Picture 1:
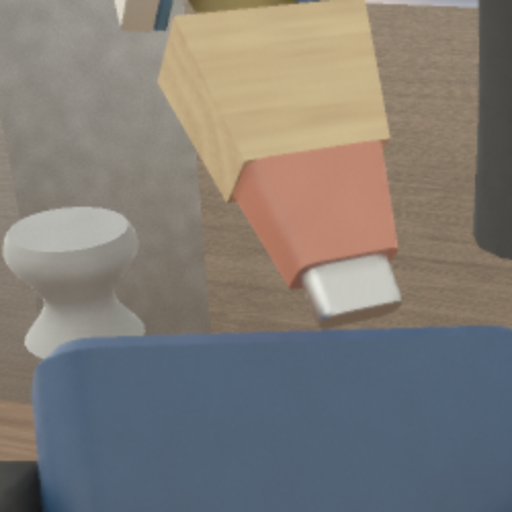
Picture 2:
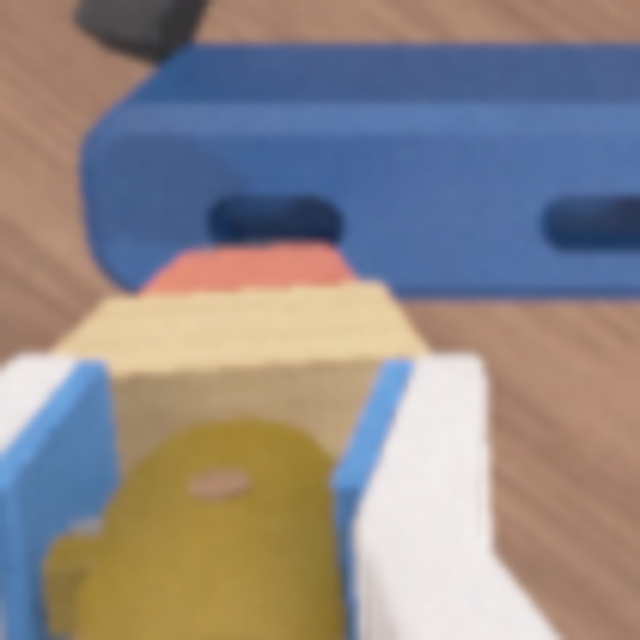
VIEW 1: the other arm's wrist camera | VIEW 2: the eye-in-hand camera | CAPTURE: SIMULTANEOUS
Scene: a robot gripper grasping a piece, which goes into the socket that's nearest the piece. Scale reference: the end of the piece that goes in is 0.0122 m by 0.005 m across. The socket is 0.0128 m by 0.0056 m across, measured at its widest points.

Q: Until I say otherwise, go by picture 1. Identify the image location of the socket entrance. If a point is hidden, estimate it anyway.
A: x=374, y=357

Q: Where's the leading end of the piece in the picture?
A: x=360, y=314

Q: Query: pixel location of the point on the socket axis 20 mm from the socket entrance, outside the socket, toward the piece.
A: x=348, y=213

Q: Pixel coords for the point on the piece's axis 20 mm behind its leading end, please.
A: x=309, y=176

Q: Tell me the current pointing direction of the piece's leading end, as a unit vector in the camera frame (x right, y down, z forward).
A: [0.32, 0.93, -0.17]

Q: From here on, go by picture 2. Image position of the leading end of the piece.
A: x=262, y=267

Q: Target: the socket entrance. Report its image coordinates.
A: x=275, y=225

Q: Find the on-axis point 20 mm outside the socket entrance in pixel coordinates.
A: x=221, y=303

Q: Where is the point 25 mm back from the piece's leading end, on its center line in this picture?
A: x=248, y=371

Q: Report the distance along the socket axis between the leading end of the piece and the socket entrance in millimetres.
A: 6.5 mm

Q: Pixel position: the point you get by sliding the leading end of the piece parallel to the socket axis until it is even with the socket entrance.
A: x=278, y=243

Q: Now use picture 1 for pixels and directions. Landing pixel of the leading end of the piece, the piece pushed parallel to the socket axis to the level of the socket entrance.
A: x=369, y=362

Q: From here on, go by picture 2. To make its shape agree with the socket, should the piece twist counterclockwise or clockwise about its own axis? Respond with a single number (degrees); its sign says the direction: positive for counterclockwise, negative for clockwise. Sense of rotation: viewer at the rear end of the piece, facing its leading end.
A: 0

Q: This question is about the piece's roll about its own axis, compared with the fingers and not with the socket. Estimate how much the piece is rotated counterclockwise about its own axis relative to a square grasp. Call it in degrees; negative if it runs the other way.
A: 0

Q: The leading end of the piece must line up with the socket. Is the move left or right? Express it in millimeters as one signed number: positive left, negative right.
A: +0.1
